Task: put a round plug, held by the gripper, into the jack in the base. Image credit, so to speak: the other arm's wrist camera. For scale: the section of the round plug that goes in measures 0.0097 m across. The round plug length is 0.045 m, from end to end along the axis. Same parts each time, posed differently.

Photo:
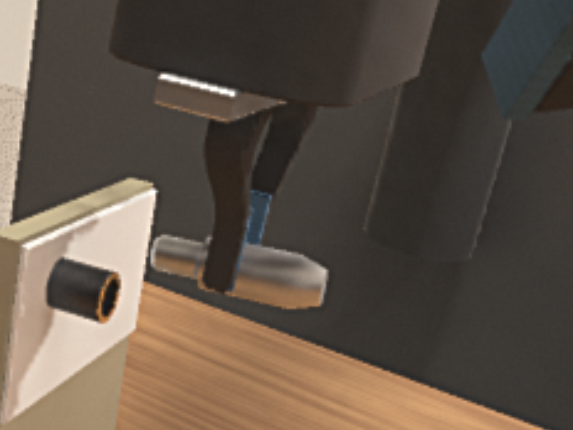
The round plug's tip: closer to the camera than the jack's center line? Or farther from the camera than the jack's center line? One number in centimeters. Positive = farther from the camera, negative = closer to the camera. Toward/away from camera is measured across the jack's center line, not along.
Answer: 1.8

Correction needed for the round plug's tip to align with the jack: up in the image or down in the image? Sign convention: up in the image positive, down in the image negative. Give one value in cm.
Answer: -1.5

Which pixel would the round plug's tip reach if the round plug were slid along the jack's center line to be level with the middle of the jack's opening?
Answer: (145, 248)

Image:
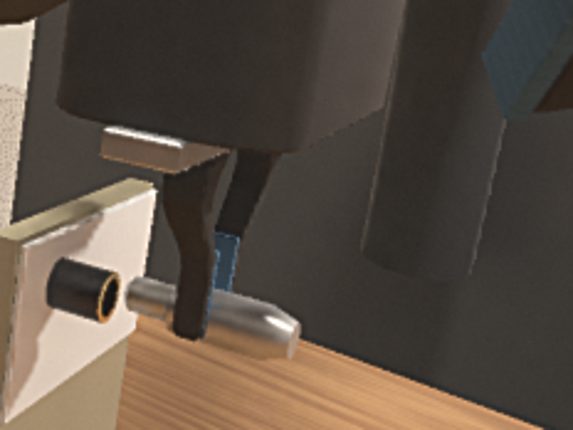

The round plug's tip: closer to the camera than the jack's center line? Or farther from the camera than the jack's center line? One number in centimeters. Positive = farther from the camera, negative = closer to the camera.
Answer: 1.3

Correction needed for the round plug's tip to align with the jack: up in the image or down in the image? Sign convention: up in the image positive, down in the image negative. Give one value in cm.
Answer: -0.3

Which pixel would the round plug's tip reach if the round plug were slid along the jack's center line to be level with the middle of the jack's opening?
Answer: (127, 291)

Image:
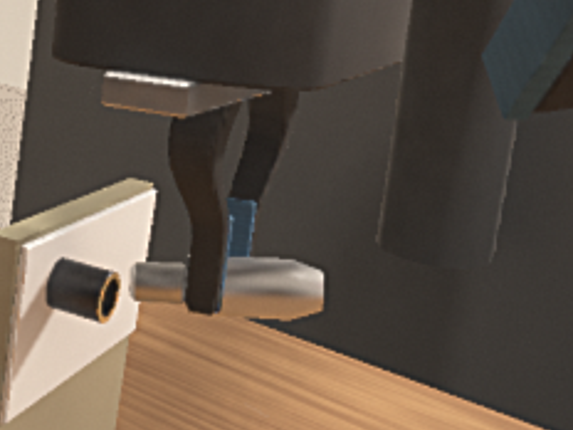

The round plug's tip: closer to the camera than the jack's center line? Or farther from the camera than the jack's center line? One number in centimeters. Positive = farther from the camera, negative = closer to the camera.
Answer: -1.1

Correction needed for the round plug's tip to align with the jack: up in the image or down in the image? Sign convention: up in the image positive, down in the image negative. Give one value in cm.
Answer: -0.5

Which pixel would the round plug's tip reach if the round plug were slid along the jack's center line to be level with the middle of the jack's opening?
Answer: (100, 272)

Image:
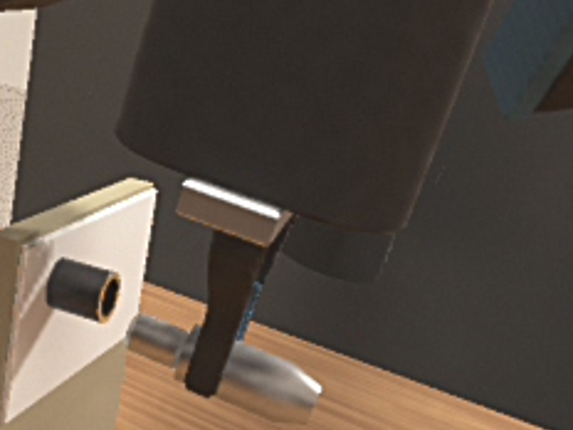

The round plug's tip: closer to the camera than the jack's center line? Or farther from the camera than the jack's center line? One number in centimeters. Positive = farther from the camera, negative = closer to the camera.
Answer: -1.3

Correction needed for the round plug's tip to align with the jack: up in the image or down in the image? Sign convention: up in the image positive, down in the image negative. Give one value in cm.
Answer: 0.6

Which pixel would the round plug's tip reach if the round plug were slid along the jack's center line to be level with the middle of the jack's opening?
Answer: (85, 315)

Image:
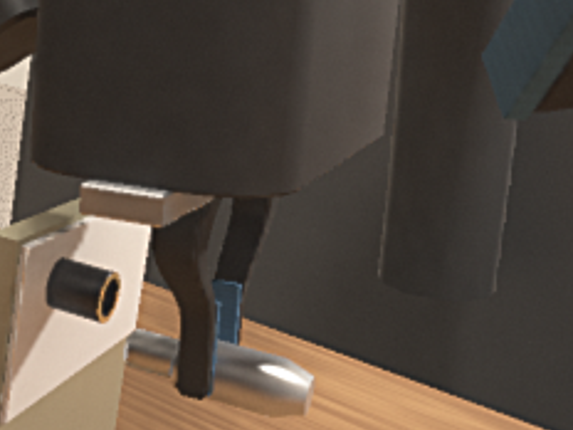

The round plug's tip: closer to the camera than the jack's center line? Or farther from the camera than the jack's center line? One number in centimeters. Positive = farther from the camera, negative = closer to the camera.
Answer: -0.2

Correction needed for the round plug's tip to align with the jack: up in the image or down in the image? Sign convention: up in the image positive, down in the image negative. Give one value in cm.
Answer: 1.0

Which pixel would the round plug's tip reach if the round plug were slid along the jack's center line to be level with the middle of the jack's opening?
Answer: (95, 335)

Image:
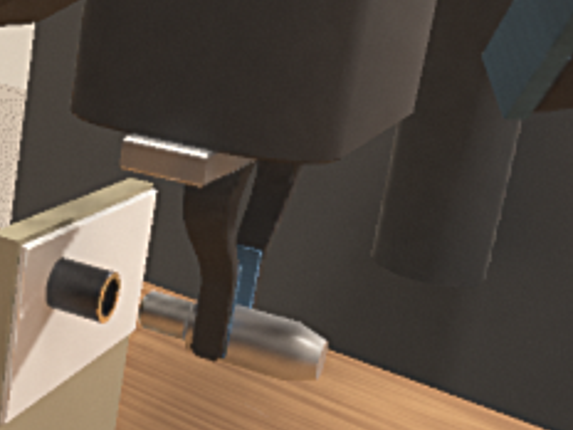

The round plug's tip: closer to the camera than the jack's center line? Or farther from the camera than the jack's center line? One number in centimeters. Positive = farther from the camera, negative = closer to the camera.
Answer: 0.0

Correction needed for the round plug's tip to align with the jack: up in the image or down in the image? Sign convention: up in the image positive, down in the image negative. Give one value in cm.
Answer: 0.0

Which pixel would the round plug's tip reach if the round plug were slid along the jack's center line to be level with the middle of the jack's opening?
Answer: (109, 297)

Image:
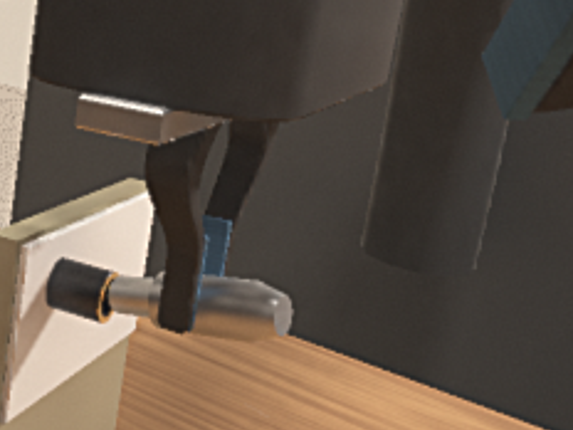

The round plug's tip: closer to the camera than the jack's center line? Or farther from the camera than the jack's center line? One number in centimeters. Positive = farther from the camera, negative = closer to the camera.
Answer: -0.4

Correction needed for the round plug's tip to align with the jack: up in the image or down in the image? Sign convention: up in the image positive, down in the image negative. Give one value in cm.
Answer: -0.1

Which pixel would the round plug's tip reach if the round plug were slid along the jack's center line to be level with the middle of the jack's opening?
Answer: (105, 290)

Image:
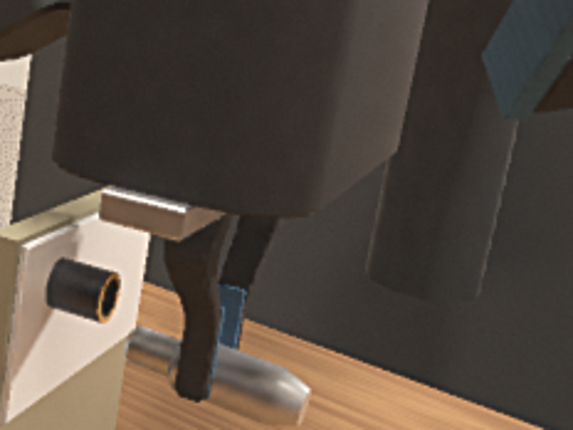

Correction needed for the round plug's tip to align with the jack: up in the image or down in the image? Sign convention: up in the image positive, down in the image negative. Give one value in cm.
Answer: 0.9

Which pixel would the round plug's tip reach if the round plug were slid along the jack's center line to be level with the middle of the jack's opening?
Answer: (100, 332)
